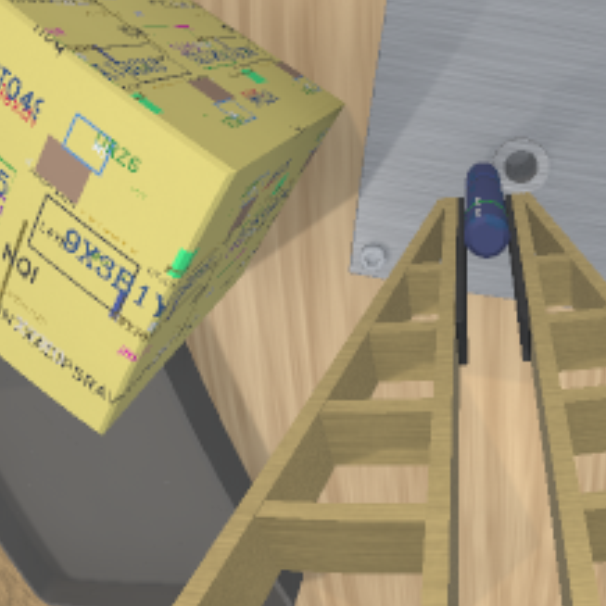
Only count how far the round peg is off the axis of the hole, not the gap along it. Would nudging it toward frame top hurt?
No
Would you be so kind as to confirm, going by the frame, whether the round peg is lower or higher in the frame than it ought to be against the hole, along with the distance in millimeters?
Lower, 1.6 mm
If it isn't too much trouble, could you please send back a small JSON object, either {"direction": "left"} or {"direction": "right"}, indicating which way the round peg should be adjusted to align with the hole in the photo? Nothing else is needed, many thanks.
{"direction": "right"}
